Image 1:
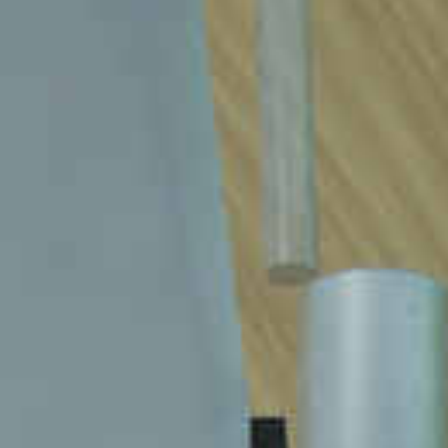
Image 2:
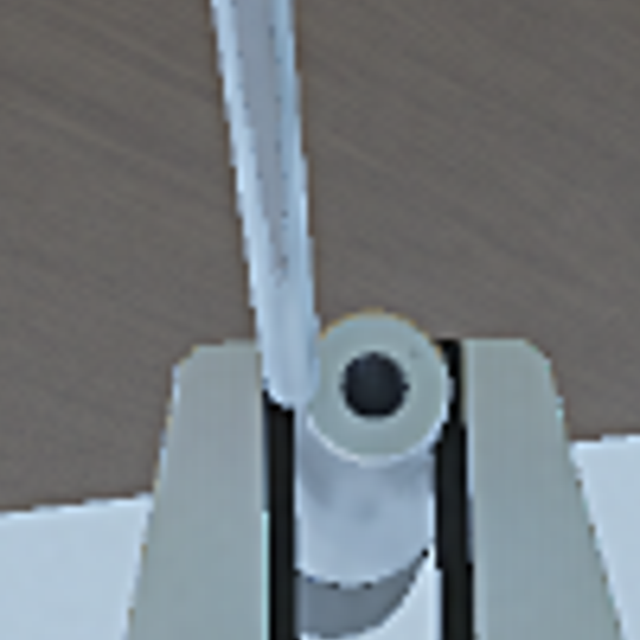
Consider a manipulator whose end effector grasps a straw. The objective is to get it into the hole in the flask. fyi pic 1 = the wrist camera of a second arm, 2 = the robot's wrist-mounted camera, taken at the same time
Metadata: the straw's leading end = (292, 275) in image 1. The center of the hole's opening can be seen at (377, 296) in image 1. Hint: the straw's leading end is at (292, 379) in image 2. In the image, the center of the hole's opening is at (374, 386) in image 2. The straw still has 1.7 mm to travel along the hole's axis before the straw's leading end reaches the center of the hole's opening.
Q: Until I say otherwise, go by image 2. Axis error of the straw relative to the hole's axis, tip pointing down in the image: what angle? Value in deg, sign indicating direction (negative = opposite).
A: 4.2
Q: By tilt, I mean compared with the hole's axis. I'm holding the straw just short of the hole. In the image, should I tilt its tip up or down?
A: Up
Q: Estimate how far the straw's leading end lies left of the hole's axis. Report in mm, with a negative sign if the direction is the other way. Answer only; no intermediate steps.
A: 6
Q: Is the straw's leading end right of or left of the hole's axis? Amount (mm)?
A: Left, 6 mm
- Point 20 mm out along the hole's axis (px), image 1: (377, 36)
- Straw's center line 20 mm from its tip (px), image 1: (283, 28)
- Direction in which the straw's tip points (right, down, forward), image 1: [0.04, 0.96, -0.28]
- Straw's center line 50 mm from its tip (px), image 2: (271, 189)
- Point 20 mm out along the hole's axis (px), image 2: (386, 341)
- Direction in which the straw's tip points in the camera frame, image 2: [0.05, 0.39, 0.92]
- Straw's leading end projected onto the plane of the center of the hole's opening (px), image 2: (291, 383)
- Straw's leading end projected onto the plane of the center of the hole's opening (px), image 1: (291, 298)
